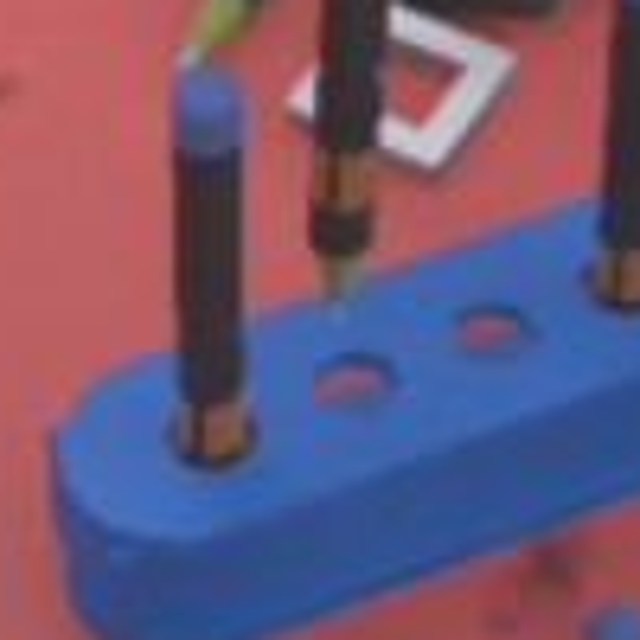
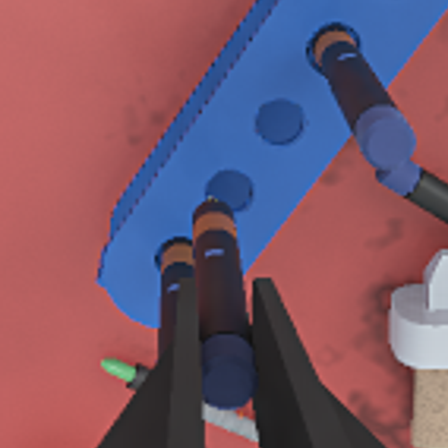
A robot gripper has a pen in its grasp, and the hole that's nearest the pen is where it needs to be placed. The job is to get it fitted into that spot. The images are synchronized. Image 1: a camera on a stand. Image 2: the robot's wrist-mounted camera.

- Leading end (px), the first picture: [334, 317]
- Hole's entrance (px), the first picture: [353, 381]
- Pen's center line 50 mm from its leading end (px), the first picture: [352, 49]
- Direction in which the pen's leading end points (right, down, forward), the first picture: [-0.09, 0.79, 0.60]
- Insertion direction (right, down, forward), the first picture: [-0.06, 0.76, 0.65]
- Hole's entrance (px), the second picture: [229, 193]
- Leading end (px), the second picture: [211, 197]
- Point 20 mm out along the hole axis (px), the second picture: [232, 225]
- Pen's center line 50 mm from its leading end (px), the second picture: [218, 277]
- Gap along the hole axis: 9 mm
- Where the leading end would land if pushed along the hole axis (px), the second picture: [210, 184]
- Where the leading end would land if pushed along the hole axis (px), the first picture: [333, 357]
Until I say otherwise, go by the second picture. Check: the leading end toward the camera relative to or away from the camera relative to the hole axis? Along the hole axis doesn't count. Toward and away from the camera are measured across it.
Toward
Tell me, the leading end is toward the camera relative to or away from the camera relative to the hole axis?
Toward
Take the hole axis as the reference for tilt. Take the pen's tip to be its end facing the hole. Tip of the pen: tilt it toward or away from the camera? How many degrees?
Toward, 4°
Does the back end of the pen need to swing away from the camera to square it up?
Yes
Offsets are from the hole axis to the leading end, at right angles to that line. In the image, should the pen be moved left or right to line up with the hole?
Right
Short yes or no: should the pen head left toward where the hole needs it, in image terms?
No
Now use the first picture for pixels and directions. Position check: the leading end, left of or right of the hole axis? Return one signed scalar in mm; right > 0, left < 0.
-3
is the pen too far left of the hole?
yes
